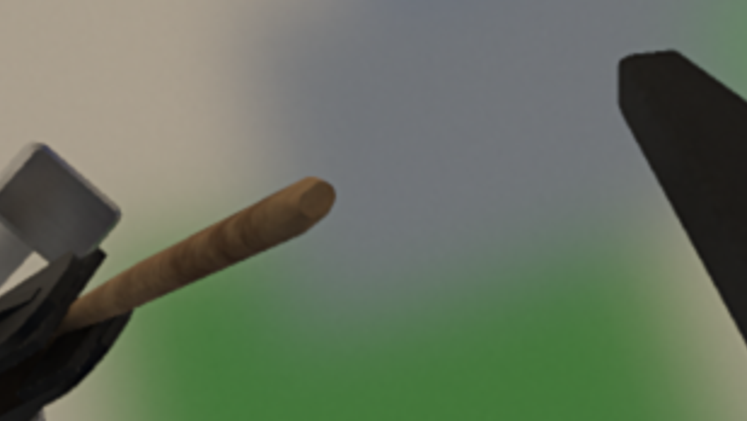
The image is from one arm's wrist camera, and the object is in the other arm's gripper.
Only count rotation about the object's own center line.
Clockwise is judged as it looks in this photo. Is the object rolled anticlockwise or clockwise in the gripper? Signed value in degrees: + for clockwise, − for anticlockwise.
16

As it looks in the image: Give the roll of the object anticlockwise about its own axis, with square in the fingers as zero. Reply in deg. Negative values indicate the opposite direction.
-16

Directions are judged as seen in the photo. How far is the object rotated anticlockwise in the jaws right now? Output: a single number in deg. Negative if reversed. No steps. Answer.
-16

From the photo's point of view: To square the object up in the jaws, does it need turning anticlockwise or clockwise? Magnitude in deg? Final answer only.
anticlockwise, 16°
